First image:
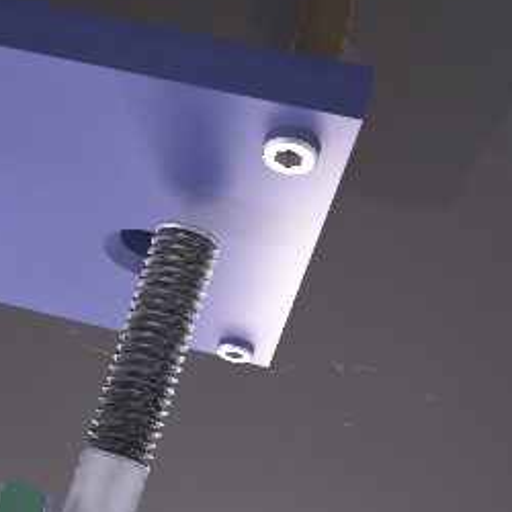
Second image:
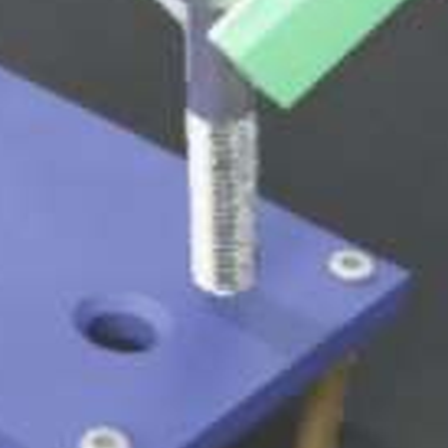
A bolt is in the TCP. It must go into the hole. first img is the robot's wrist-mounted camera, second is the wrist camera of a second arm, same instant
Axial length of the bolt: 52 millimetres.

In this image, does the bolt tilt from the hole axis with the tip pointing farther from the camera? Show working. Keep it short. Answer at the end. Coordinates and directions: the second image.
If it were straight, the bolt would be seen about 54° from end-on
It's seen about 48° from end-on
Its back end leans 54 - 48 = 6° closer to the camera, so its tip points farther from the camera
Answer: Yes
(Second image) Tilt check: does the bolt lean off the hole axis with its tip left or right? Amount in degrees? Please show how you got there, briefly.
Tip at (225, 274)
30 mm back along its center line: (221, 82)
If it were straight, that would be at (258, 68)
The difference has a component of 35.4 px left
At about 8.69 px/mm, that's 35.4 / 8.69 = 4.1 mm
Its back end leans asin(4.1 / 30) = 8° that way, so its tip points right
Answer: Right, 8°
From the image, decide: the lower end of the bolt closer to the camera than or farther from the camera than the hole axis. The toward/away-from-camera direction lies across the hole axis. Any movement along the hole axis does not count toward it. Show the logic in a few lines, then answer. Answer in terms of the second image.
The second image: tip at (225, 274), hole at (123, 321)
The first image: tip at (188, 235), hole at (149, 255)
Let g be the gap along the axis, d the offset away from the second image's camera, and s the offset to the right in the second image
s ≈ 11.5 mm
In the second image it looks 7.6 mm out along the axis: 0.8 g + 0.6 d - 0.01 s = 7.6
In the first image it looks -3.3 mm out along the axis: 0.89 g - 0.36 d - 0.29 s = -3.3
Solving: g = 3.4 mm, d = 8.3 mm
Answer: Farther
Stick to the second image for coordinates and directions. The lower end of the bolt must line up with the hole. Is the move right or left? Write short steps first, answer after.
Tip at (225, 274), hole at (123, 321)
Gap along the axis ≈ 3.3 mm
Pushed straight in, it lands at (221, 295)
Its miss has a component of 93.9 px right
Scale that way ≈ 8.17 px/mm
Offset = 93.9 / 8.17 = 11.5 mm
Answer: Left
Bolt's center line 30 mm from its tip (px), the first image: (106, 486)
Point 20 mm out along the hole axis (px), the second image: (141, 187)
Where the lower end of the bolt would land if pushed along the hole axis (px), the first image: (196, 210)
